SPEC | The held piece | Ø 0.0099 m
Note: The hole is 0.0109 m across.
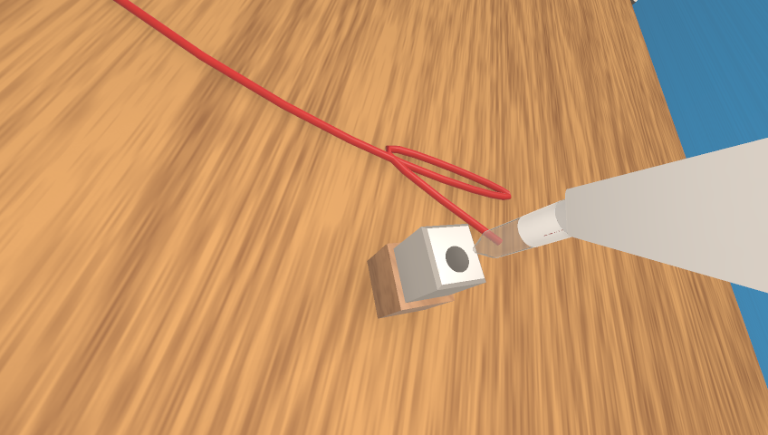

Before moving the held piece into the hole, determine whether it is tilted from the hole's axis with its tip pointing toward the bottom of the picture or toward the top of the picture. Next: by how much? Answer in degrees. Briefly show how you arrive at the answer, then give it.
Tip at (475, 249)
30 mm back along its center line: (544, 226)
If it were straight, that would be at (539, 217)
The difference has a component of 10.0 px toward the bottom of the picture
At about 3.61 px/mm, that's 10.0 / 3.61 = 2.8 mm
Its rear end leans asin(2.8 / 30) = 5° that way, so its tip points toward the top of the picture
Answer: up, 5°
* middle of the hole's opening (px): (457, 259)
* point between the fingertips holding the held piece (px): (585, 210)
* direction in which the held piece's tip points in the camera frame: [-0.40, 0.31, 0.86]
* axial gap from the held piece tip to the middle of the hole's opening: 11.6 mm
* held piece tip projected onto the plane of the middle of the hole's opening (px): (457, 258)
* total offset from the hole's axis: 0.2 mm
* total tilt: 5°
